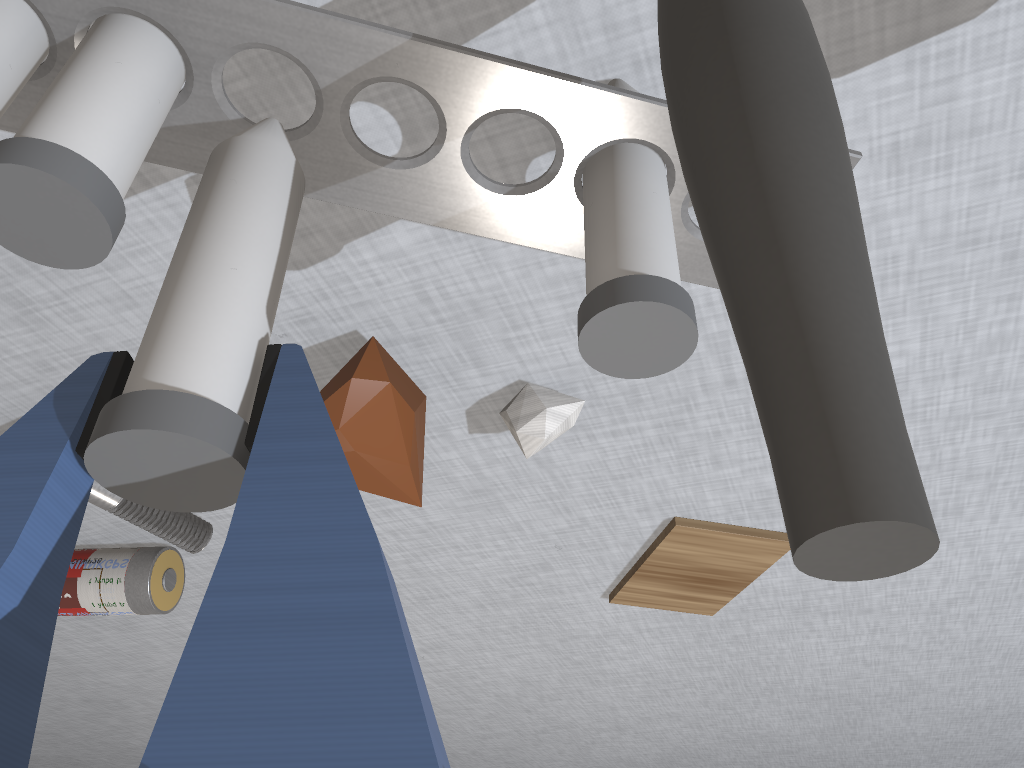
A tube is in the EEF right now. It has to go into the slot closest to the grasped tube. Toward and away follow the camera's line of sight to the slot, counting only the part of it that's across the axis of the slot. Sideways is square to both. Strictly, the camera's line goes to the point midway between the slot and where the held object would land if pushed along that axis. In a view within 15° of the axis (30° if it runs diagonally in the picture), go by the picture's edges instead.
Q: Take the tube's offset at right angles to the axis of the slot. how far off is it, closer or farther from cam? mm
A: farther, 5.1 mm
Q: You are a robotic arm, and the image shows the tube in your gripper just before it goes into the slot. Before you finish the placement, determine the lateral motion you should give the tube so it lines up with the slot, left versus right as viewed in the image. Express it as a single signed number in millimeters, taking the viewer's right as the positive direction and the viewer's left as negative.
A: -2.8 mm
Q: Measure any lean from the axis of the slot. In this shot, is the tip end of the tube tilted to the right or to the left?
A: It's tilted to the left.
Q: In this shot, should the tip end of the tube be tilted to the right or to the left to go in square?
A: It should be tilted to the right.
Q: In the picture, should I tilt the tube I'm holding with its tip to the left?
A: No
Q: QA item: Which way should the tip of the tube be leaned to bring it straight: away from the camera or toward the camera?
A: The tip should be leaned 2° toward the camera.
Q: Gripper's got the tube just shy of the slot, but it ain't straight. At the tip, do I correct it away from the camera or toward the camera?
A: Toward
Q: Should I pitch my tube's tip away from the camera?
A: No.
